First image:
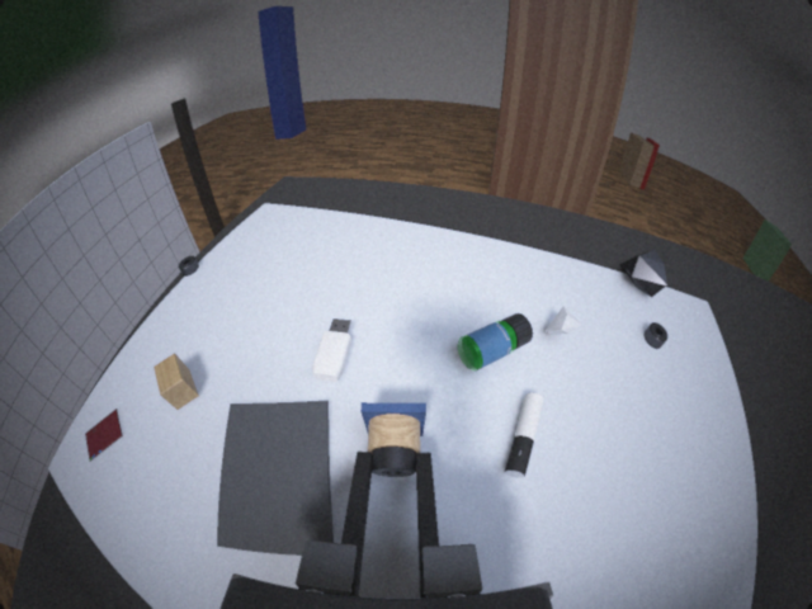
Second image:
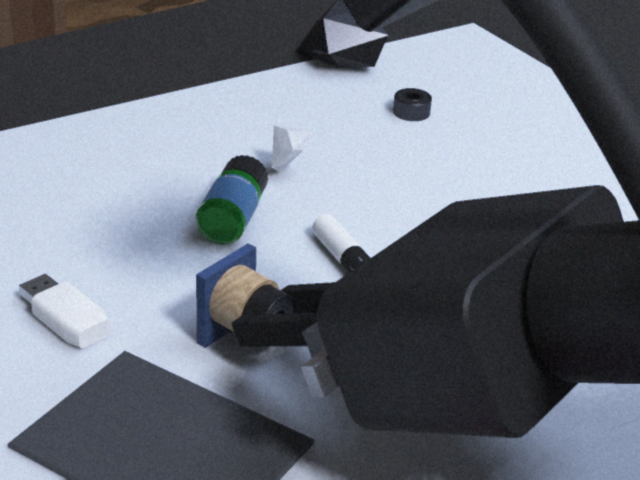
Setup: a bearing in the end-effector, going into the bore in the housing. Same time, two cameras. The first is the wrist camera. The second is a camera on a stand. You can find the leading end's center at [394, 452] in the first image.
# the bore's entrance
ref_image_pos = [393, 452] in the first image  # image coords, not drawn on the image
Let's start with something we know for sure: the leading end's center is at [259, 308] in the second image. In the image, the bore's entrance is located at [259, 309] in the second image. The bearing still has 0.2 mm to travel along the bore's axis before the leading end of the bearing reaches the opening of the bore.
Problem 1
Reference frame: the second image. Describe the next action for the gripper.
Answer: It's lined up and straight, so guide it straight in.
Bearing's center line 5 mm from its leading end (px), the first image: [393, 463]
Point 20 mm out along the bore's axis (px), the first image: [393, 497]
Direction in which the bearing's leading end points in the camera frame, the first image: [0.00, -0.73, 0.68]
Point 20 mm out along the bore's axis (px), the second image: [302, 332]
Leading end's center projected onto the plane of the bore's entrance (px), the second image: [259, 308]
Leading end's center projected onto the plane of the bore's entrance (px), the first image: [394, 452]
